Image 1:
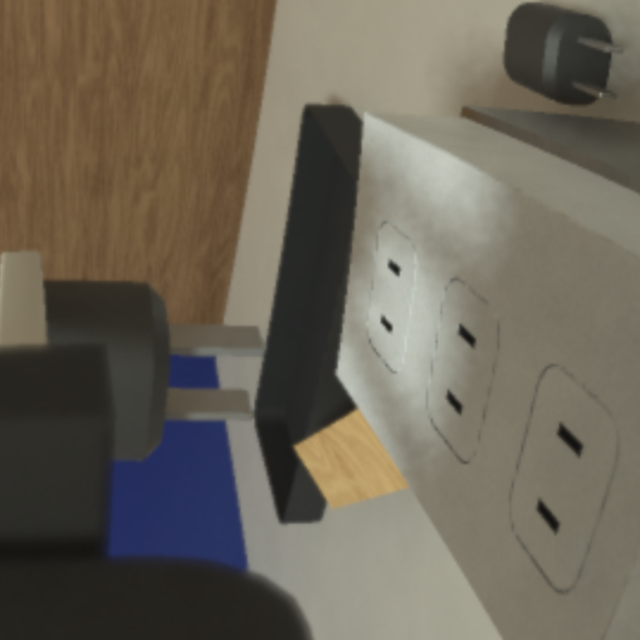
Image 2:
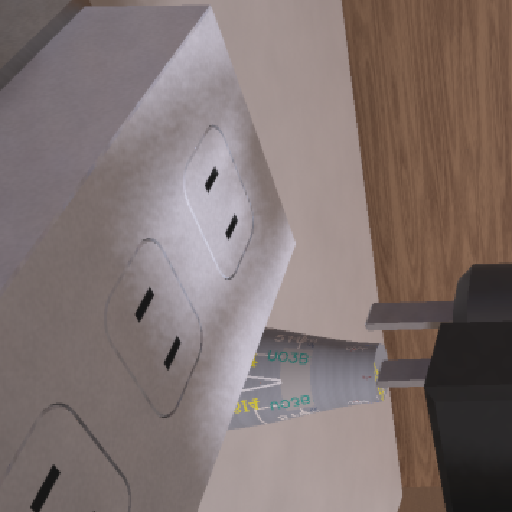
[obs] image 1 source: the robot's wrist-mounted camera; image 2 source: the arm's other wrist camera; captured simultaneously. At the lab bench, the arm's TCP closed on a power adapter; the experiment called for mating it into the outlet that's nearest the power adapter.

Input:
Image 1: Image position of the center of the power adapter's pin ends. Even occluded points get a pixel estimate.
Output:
[256, 373]
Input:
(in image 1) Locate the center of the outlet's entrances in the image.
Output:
[460, 369]
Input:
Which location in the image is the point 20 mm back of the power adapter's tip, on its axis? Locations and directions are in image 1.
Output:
[132, 371]
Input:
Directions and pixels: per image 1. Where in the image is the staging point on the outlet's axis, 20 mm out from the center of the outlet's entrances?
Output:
[356, 371]
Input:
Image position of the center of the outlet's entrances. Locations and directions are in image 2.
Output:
[159, 329]
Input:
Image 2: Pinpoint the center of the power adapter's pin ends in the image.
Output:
[373, 346]
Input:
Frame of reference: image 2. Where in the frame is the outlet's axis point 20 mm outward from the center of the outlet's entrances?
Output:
[271, 326]
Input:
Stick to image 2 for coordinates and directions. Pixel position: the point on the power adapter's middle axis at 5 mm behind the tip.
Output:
[402, 345]
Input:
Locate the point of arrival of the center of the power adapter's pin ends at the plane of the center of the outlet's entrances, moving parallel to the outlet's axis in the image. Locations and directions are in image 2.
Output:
[154, 351]
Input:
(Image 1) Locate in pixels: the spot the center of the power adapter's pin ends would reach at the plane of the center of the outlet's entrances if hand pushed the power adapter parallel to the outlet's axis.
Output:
[471, 370]
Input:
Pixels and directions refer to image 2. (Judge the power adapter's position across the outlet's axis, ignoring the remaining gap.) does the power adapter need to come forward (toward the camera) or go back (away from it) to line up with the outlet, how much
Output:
back, 1.4 mm
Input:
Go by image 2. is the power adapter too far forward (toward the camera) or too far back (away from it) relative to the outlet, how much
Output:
too far forward, 1.4 mm
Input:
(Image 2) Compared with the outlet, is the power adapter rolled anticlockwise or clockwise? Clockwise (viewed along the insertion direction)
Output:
Clockwise
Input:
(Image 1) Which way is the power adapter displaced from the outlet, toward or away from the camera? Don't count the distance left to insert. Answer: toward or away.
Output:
toward
